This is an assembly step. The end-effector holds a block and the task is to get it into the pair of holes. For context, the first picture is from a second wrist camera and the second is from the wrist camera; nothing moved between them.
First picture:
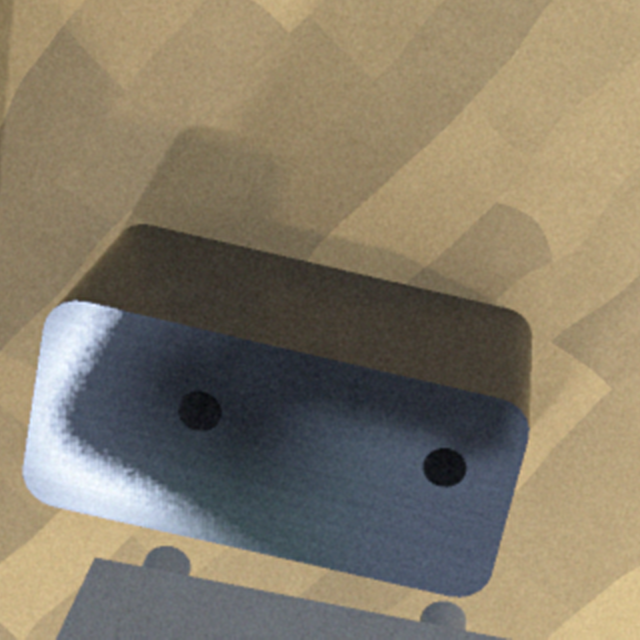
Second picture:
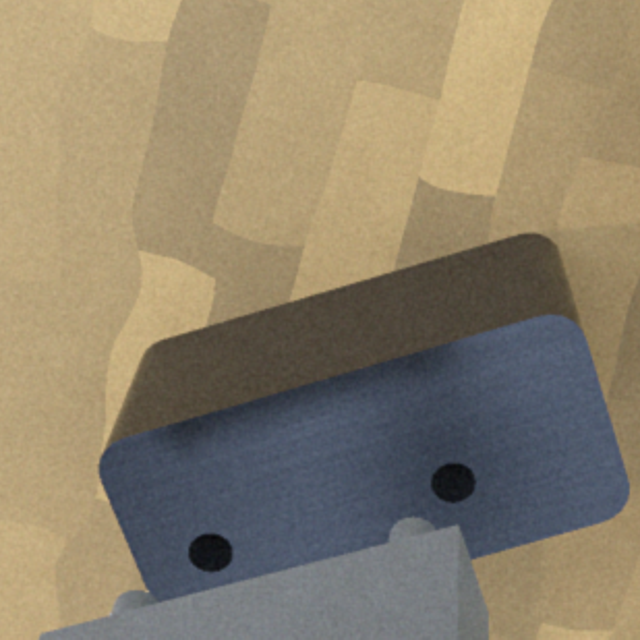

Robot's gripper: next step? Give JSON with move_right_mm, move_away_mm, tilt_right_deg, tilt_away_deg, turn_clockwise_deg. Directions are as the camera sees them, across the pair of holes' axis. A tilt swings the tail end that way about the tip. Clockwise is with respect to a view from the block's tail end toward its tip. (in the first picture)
{"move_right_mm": -2.9, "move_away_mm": -5.9, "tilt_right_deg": -3, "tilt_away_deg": 0, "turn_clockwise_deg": 0}
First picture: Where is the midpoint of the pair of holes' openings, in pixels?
(322, 439)
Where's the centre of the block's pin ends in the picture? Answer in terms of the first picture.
(307, 589)
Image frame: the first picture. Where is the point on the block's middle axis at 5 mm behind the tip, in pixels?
(300, 623)
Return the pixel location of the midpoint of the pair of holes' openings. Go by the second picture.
(331, 518)
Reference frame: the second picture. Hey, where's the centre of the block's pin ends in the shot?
(275, 570)
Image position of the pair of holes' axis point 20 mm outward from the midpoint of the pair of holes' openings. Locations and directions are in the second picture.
(321, 639)
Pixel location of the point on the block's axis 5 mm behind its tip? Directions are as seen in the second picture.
(267, 604)
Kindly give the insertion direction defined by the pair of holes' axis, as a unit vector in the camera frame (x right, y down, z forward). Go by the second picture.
[-0.04, -0.29, 0.96]
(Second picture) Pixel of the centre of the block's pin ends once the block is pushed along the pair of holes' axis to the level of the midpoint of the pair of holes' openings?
(289, 474)
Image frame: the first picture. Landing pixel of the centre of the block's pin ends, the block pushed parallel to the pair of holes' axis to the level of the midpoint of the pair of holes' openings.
(334, 494)
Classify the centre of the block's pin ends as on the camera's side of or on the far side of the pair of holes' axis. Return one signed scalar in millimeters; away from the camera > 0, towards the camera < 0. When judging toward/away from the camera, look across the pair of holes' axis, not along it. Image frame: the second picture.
-5
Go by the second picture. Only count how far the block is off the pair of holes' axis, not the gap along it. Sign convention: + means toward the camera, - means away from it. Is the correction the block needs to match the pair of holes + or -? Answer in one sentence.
The correction is -.
